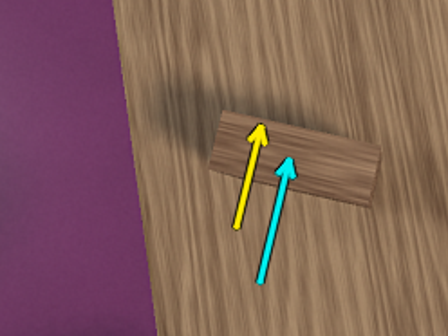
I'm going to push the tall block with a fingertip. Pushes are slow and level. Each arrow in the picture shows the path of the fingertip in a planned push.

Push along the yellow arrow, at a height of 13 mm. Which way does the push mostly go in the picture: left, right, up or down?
up

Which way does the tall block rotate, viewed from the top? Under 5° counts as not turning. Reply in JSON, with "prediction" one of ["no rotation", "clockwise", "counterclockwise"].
{"prediction": "clockwise"}
